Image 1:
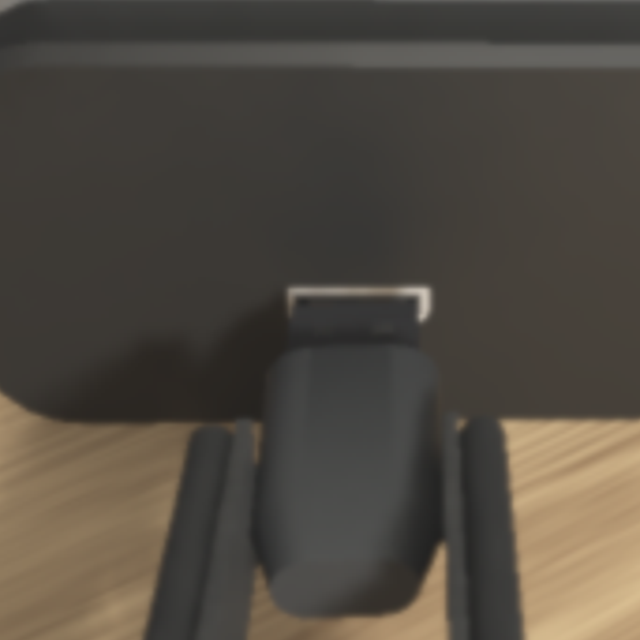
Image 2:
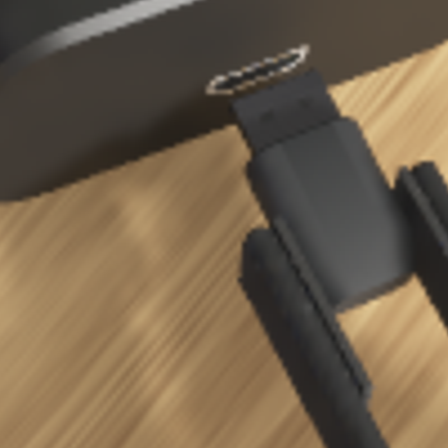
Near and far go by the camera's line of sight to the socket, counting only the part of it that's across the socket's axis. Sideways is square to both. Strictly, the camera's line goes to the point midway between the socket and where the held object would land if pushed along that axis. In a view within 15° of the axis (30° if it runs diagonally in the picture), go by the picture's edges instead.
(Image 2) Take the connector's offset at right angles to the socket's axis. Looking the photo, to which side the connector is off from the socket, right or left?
Right
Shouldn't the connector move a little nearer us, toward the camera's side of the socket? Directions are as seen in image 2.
No
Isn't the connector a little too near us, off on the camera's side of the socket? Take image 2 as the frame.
Yes
